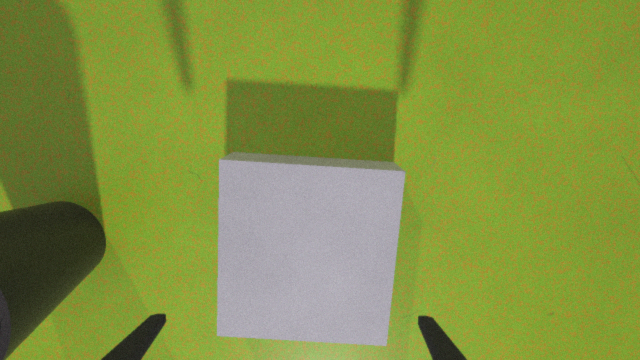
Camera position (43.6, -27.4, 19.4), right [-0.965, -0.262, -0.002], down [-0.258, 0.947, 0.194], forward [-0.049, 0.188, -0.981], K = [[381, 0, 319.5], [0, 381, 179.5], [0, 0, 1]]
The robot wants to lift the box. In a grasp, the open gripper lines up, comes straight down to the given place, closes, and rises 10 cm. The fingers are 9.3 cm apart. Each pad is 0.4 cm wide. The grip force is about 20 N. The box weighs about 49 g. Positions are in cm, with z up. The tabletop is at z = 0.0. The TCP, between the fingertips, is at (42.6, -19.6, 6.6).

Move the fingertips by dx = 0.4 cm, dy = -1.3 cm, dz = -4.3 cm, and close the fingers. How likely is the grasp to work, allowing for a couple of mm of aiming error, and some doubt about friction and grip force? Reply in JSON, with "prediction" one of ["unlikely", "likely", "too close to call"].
{"prediction": "too close to call"}

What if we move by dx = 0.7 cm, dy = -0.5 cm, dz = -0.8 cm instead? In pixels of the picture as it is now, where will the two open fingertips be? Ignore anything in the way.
(158, 291) and (399, 293)

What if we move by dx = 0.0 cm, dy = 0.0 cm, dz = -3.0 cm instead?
(193, 280) and (400, 282)

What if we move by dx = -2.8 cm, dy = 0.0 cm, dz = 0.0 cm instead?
(240, 336) and (490, 338)

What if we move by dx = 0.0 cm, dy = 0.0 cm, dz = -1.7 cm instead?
(182, 295) and (407, 297)

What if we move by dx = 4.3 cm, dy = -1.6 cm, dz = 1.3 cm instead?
(28, 264) and (317, 266)

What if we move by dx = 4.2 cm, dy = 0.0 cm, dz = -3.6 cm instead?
(106, 252) and (310, 254)
